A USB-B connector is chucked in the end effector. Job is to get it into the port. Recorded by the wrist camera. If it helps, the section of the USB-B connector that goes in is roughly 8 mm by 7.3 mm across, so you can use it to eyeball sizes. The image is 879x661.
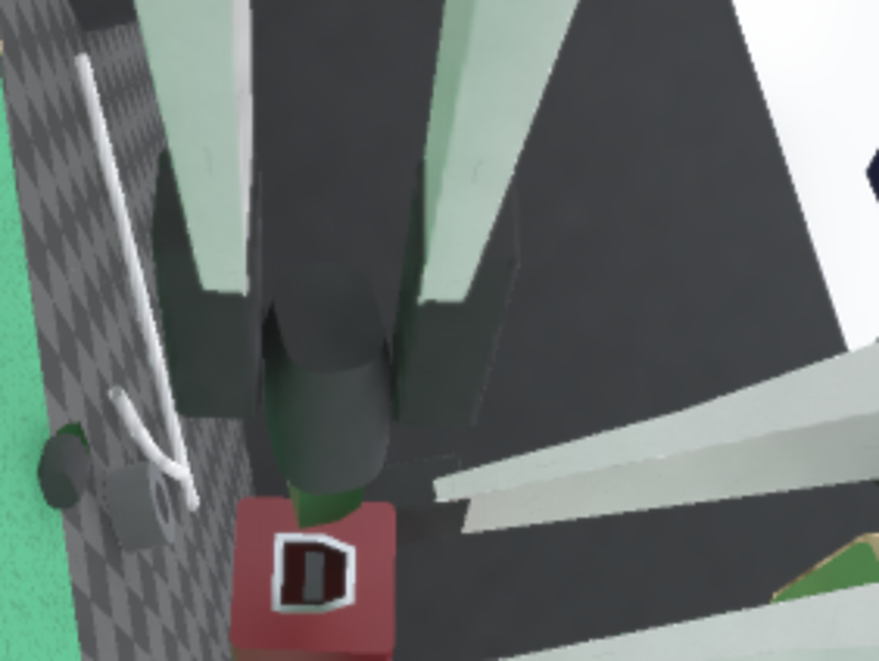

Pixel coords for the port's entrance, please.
[314, 573]
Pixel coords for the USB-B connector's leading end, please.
[323, 492]
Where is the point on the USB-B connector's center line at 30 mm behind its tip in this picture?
[328, 326]
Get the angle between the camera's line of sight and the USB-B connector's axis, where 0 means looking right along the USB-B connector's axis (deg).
28°
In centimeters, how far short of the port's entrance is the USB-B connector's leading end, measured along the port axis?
1.6 cm
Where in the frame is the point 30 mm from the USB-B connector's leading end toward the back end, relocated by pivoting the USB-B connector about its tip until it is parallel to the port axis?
[334, 322]
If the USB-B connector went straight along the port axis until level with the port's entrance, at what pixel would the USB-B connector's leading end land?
[318, 558]
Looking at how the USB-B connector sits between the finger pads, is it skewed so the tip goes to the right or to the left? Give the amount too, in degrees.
right, 1°
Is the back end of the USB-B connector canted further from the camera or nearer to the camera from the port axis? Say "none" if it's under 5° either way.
none
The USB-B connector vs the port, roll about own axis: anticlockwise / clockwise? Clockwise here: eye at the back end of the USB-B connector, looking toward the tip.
anticlockwise
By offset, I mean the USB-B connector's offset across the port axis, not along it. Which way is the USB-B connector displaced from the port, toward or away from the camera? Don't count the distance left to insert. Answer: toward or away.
away
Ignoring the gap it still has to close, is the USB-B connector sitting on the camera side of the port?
No
